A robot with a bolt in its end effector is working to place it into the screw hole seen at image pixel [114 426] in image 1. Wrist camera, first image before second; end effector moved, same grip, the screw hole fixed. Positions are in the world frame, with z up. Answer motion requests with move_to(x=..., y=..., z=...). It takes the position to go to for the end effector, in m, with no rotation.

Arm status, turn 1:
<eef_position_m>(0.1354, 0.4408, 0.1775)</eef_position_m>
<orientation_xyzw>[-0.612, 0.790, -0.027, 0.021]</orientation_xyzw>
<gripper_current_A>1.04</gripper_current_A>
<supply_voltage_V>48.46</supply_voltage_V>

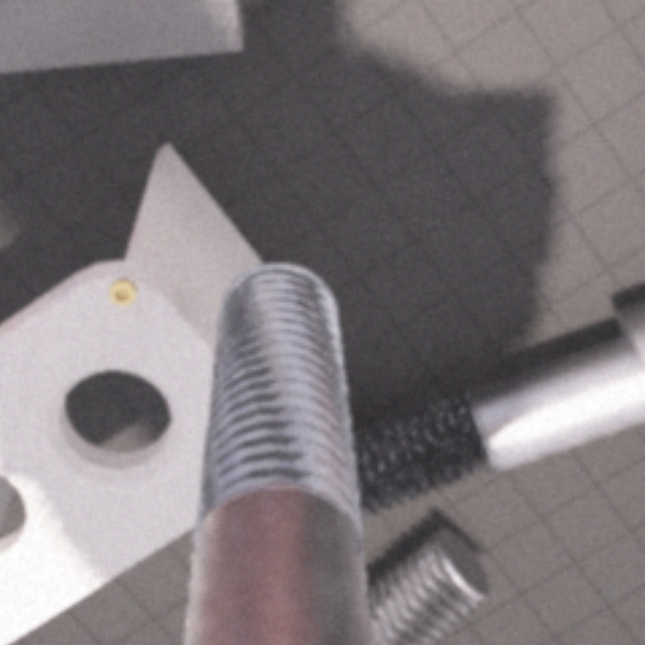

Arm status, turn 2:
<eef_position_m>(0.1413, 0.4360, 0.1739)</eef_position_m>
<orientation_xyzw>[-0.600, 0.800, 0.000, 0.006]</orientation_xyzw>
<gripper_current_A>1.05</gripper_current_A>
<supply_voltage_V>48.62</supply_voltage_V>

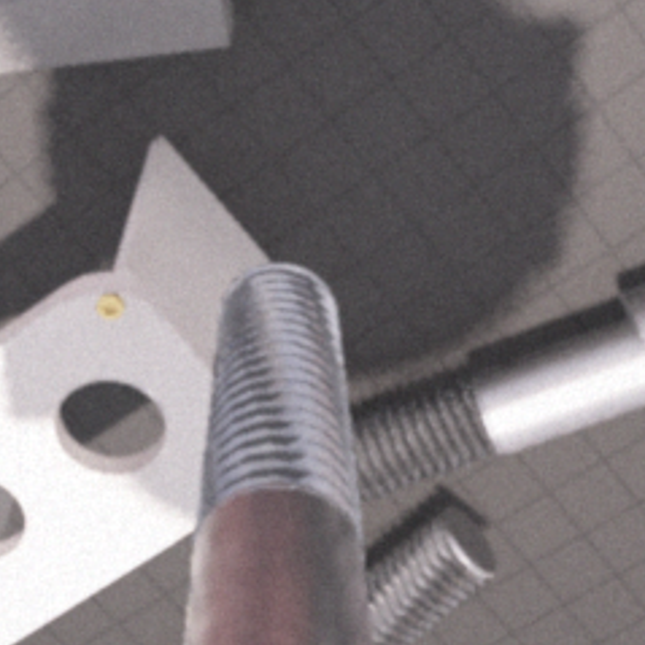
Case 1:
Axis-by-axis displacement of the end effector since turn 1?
(0.0059, -0.0048, -0.0036)
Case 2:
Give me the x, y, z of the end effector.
(0.1413, 0.4360, 0.1739)
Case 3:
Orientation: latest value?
[-0.600, 0.800, 0.000, 0.006]
